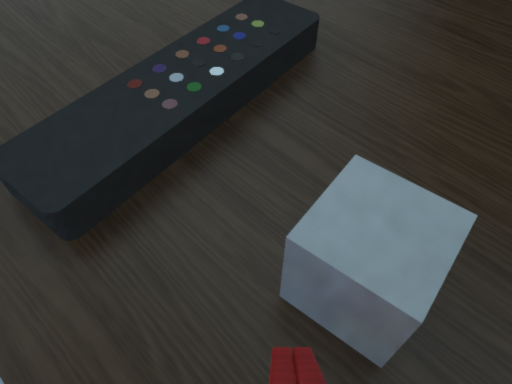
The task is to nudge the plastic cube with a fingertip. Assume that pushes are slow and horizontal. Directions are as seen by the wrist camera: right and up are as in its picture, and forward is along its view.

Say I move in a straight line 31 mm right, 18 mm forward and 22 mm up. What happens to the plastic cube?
It slides, and turns counterclockwise by about 30° (seen from above).

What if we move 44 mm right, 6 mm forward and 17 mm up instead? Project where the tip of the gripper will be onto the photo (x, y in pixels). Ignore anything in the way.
(434, 309)
